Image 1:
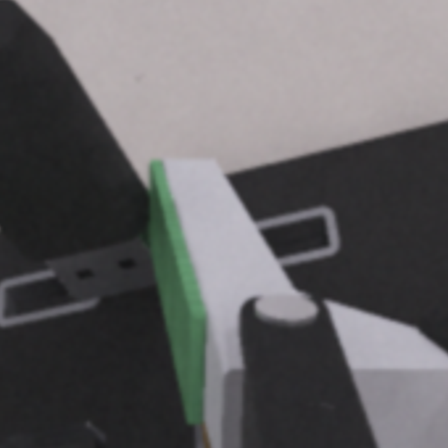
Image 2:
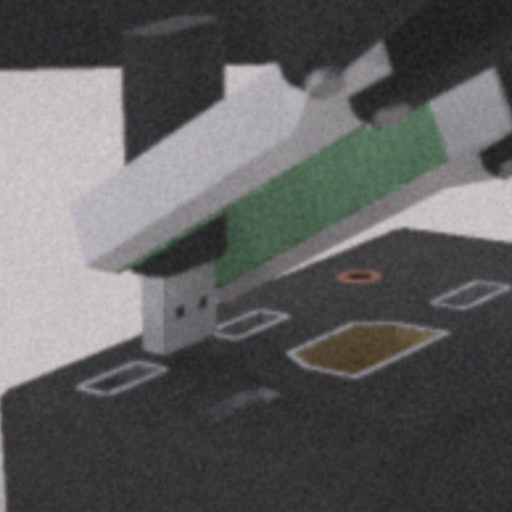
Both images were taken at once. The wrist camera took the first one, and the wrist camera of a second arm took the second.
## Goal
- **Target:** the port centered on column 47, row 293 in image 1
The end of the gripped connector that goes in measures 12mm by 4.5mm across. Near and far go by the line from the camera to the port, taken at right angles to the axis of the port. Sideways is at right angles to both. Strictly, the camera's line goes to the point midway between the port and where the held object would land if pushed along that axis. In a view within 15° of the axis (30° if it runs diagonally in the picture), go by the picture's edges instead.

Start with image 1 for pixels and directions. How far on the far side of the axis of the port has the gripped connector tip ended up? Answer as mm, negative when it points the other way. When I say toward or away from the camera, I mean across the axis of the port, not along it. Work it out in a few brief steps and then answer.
Image 1: tip at x=122, y=277, port at x=47, y=293
Image 2: tip at x=180, y=342, port at x=122, y=378
Let g be the gap along the axis, d the offset away from image 1's camera, and s the offset to the right in image 1
s ≈ 8.6 mm
In image 1 it looks -4.3 mm out along the axis: 0.62 g + 0.78 d - 0.04 s = -4.3
In image 2 it looks 4.8 mm out along the axis: 0.94 g + 0.06 d + 0.32 s = 4.8
Solving: g = 2.6 mm, d = -7.2 mm
Final answer: -7.2
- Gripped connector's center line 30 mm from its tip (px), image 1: x=18, y=131
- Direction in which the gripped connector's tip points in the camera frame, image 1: [0.40, 0.63, 0.67]
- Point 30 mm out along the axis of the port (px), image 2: x=115, y=172
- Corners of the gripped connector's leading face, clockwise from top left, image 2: x=142, y=351, x=193, y=328, x=217, y=333, x=166, y=356
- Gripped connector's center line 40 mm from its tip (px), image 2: x=173, y=64
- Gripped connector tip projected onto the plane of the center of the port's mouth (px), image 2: x=180, y=359
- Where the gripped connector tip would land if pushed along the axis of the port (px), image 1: x=130, y=287

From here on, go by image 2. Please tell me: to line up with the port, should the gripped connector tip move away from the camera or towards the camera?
Towards

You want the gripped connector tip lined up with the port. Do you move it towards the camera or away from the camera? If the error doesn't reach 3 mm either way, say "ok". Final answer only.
Towards

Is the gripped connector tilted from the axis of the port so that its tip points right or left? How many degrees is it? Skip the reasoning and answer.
0 degrees

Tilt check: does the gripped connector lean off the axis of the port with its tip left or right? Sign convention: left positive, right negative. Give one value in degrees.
0
